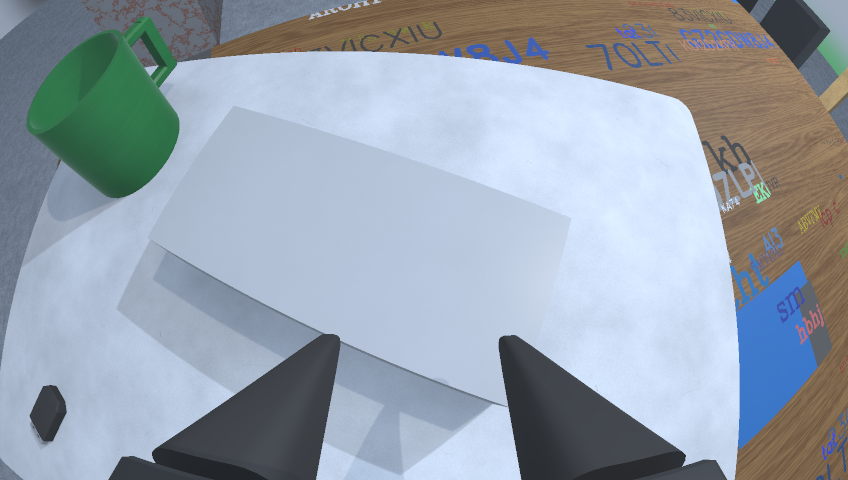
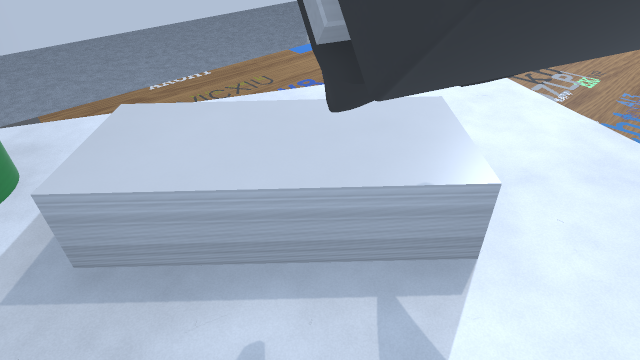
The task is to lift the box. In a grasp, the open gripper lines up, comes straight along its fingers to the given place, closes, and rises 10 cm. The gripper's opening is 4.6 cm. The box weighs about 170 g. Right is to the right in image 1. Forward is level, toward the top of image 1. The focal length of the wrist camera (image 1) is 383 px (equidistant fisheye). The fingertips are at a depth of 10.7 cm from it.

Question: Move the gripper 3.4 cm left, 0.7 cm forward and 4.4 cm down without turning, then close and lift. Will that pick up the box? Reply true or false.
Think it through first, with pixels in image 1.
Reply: Open fingertips: (283, 333) and (392, 338)
Their height above the table: 3.5 cm
Way in: a finger hits the box at (396, 365).
Answer: false

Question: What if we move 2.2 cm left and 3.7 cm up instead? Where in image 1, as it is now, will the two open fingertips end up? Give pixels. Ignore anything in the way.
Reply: (211, 312) and (425, 322)

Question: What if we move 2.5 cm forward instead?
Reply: (344, 259) and (494, 260)

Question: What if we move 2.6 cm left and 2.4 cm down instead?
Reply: (284, 345) and (411, 350)

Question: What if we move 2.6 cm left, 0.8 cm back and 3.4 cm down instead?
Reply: (291, 369) and (411, 375)
